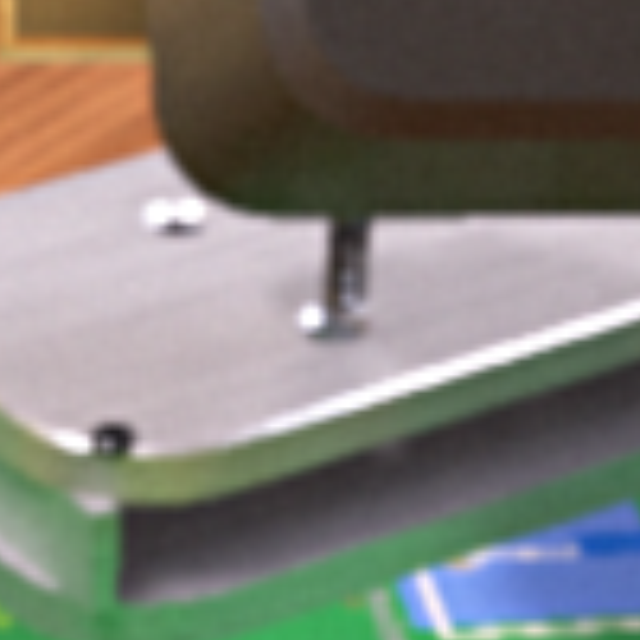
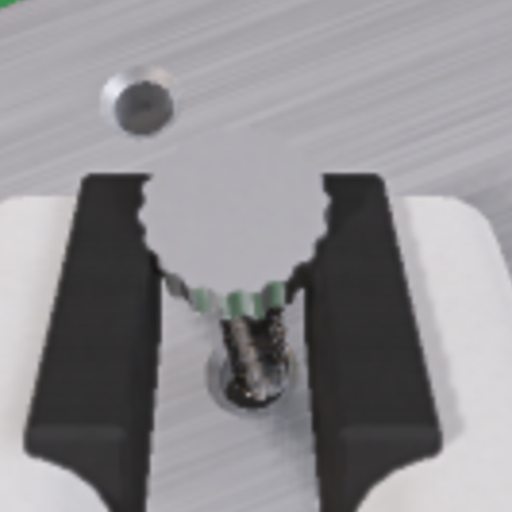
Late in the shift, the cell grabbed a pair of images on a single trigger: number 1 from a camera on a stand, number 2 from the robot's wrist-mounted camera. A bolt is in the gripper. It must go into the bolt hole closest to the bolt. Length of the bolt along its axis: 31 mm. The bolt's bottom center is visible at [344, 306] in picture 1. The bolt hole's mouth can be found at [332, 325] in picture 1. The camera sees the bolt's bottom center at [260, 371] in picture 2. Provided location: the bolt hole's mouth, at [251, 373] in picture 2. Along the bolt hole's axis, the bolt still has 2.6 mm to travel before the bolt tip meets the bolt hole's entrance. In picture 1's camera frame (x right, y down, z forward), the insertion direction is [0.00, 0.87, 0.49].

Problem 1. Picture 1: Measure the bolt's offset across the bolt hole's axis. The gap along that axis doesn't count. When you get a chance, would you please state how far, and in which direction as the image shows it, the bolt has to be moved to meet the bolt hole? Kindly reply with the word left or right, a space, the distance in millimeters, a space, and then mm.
left 1.1 mm
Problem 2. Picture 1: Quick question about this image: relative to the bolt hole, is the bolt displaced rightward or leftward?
It's displaced rightward.
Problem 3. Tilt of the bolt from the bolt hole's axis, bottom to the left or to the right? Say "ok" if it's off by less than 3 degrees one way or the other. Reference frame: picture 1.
ok
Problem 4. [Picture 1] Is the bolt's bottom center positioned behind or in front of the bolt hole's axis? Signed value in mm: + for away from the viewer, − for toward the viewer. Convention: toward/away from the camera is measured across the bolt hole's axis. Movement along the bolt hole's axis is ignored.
-0.4
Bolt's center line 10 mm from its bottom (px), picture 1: [350, 223]
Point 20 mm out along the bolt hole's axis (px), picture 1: [341, 159]
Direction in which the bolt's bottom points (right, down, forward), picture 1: [-0.02, 0.88, 0.48]
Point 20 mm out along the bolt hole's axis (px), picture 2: [229, 283]
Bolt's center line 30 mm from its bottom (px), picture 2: [234, 211]
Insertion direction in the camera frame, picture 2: [0.09, 0.39, 0.92]
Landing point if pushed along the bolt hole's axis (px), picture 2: [263, 380]
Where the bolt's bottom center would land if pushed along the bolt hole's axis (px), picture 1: [343, 327]
